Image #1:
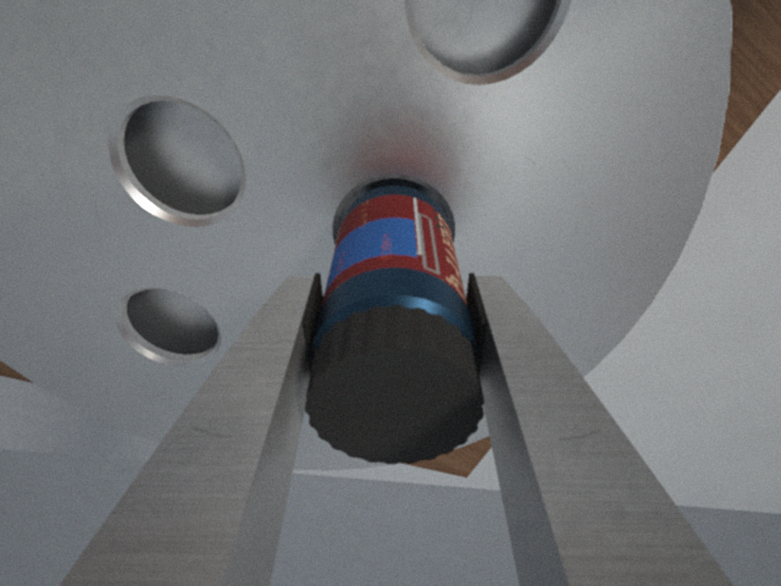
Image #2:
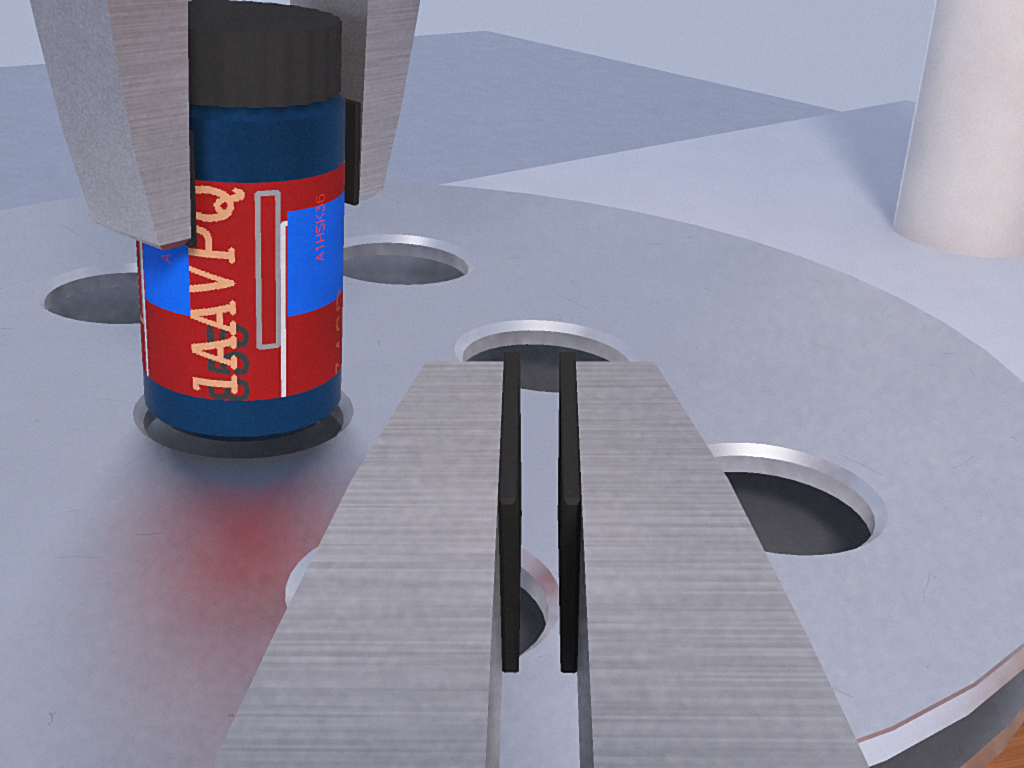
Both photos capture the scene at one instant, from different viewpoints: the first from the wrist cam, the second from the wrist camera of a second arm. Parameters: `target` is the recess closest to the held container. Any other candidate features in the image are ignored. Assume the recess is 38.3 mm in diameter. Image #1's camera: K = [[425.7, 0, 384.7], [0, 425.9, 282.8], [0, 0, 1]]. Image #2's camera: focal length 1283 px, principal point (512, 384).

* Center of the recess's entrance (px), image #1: (393, 234)
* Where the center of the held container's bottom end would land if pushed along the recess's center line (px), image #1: (394, 233)
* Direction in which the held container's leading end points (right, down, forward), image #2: [-0.07, 0.91, 0.40]
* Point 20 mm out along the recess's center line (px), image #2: (243, 313)
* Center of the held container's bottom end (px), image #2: (244, 403)
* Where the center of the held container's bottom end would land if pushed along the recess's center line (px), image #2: (244, 409)
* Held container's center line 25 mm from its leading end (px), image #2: (242, 281)

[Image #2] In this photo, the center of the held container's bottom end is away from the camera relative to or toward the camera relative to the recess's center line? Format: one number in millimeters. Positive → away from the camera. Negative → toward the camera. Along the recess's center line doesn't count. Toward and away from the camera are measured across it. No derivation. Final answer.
-0.3
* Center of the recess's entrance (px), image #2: (245, 409)
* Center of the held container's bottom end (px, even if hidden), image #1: (394, 235)
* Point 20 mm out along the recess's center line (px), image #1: (393, 265)

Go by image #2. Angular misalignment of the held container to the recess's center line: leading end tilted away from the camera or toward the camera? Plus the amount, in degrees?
0 degrees
